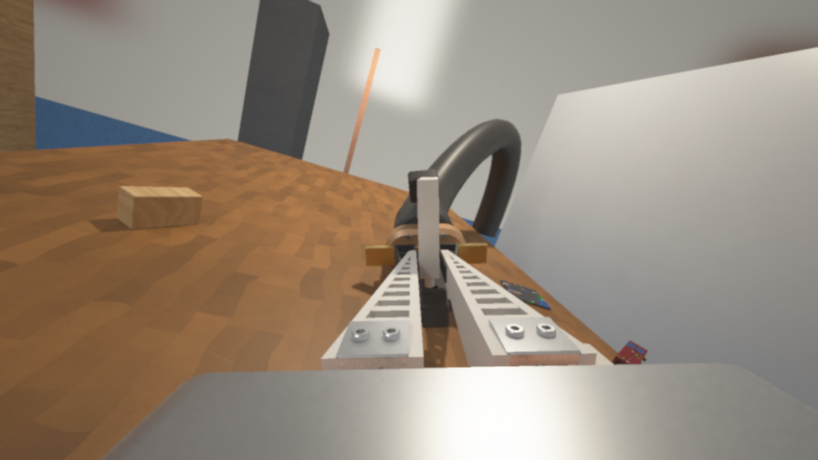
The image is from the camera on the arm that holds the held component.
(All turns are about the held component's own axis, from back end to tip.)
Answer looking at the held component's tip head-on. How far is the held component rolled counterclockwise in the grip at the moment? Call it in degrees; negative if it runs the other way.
+4
